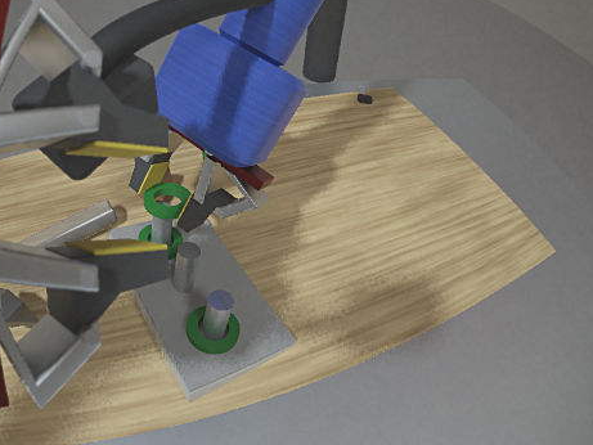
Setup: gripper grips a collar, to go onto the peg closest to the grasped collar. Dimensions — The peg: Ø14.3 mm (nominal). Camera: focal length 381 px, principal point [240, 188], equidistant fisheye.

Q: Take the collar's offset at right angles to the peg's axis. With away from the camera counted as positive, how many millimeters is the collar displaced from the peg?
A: 2.5 mm

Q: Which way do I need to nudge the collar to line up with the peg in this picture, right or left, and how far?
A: Left, 2.5 mm
